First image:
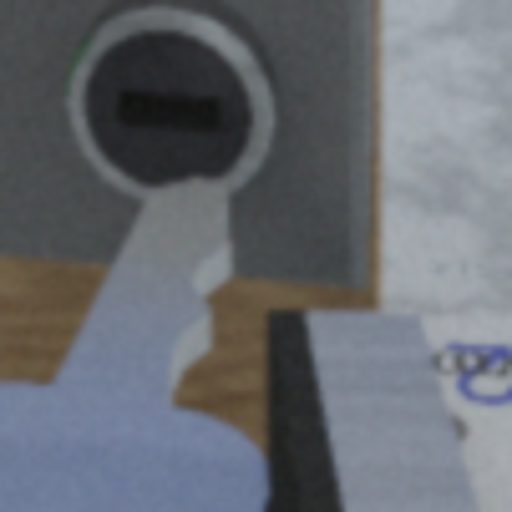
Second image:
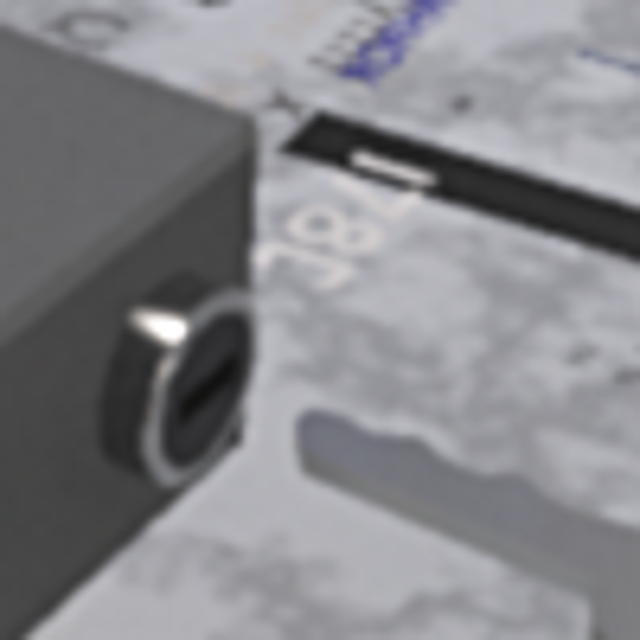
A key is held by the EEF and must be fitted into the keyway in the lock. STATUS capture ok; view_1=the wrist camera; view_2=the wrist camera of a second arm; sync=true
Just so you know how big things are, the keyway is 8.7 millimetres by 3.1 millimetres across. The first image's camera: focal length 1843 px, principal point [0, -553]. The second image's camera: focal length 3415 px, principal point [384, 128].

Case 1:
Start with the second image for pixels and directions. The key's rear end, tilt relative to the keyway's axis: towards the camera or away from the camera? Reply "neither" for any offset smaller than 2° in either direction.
Towards

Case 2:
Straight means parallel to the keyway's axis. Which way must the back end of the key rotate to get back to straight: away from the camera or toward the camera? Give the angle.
Away from the camera, 6°

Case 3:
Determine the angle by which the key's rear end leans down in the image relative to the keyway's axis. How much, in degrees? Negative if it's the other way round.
1

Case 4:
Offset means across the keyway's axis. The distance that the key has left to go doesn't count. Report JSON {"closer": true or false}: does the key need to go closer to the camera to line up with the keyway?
{"closer": true}

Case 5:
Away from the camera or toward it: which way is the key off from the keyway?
away

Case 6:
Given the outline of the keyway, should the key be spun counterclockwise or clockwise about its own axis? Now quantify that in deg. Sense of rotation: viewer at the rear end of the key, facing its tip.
0°

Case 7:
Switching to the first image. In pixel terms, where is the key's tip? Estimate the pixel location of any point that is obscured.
[211, 196]

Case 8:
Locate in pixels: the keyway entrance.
[167, 110]

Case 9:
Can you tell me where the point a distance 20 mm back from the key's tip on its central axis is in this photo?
[155, 323]

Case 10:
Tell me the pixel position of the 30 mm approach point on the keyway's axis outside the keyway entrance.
[113, 313]

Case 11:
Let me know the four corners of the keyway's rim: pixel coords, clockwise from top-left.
[115, 89], [219, 96], [219, 132], [116, 124]

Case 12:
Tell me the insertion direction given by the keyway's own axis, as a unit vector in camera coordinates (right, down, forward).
[0.21, -0.11, 0.97]

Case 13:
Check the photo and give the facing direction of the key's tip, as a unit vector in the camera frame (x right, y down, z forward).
[0.30, -0.06, 0.95]

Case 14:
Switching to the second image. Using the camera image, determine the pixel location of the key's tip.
[302, 426]

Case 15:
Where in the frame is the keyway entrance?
[206, 389]

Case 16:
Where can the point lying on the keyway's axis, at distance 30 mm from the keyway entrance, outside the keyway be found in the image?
[521, 517]

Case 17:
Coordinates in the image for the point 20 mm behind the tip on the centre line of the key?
[499, 511]

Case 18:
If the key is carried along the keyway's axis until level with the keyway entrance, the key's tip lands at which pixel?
[233, 398]

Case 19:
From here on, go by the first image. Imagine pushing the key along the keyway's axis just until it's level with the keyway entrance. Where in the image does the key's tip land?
[219, 154]

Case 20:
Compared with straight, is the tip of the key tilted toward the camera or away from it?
The tip is tilted 2° away from the camera.

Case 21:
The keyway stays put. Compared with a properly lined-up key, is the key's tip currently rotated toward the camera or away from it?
The tip is rotated 2° away from the camera.
